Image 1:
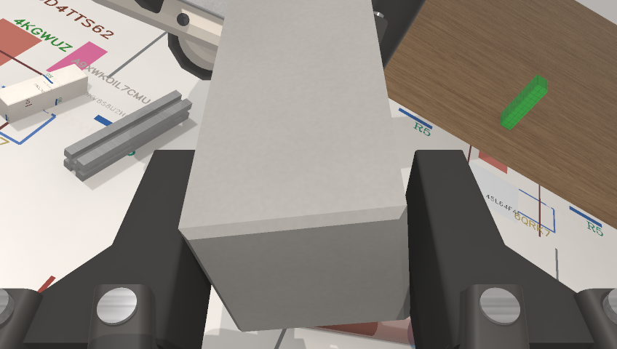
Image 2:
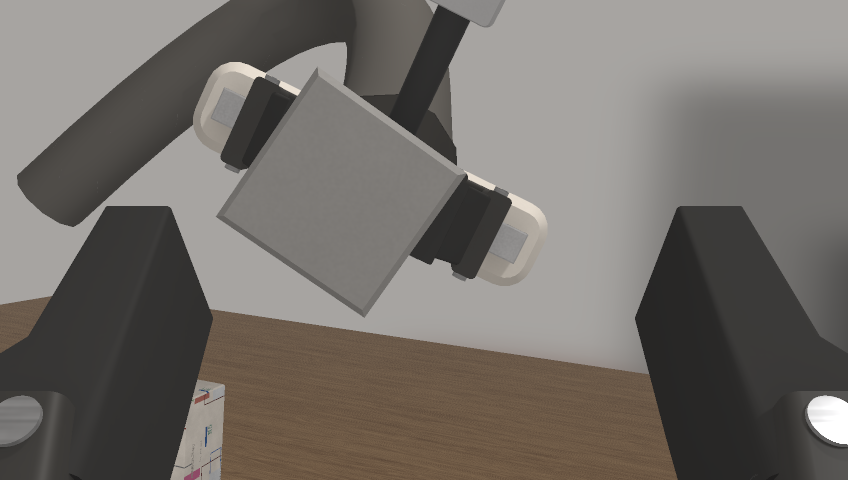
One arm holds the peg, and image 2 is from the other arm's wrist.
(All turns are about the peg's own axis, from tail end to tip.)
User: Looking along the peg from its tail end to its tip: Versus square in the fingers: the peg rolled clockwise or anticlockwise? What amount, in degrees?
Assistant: anticlockwise, 9.4°
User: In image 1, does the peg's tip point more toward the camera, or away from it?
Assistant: away
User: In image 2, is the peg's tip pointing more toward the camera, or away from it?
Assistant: toward
